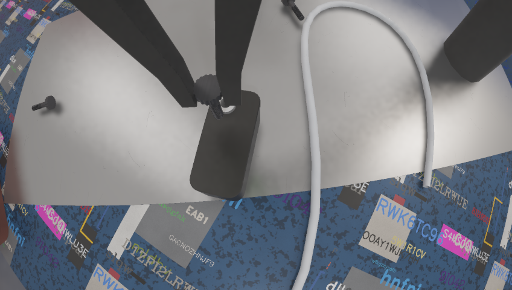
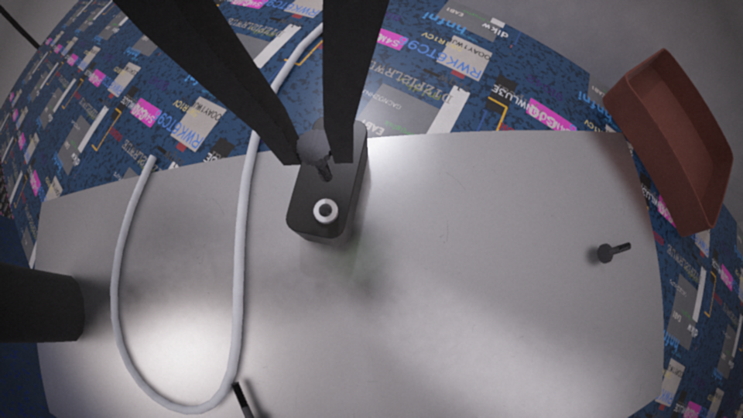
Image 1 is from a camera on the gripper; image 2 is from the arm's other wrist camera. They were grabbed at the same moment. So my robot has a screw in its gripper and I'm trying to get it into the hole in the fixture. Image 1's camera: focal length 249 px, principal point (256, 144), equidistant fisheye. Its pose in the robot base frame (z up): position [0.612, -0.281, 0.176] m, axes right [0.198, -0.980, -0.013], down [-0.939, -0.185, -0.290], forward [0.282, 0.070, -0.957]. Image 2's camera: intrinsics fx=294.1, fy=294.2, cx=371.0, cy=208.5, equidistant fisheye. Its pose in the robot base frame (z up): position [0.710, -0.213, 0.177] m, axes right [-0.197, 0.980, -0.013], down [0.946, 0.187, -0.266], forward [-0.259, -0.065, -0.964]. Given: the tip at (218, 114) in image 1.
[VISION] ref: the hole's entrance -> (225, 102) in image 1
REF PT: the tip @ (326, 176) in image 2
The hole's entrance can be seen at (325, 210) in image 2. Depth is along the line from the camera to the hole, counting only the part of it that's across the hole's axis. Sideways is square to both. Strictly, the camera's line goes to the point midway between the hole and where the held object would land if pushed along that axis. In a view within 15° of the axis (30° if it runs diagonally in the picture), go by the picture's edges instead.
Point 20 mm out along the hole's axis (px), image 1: (221, 87)
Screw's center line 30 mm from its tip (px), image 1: (208, 89)
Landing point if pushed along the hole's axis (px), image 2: (330, 185)

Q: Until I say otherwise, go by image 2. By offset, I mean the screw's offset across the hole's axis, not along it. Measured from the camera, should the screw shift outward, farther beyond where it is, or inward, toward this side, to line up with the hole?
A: Inward

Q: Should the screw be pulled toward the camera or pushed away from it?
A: pulled
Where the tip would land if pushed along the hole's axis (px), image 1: (221, 122)

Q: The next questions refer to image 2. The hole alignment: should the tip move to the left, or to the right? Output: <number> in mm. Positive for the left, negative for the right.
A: 8.1

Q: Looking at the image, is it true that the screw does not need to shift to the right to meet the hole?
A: Yes
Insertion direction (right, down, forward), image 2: [0.01, 0.27, 0.96]
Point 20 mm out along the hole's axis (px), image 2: (317, 198)

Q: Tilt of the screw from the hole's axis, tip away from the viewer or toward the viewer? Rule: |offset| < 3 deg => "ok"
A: ok
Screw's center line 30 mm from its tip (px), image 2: (315, 147)
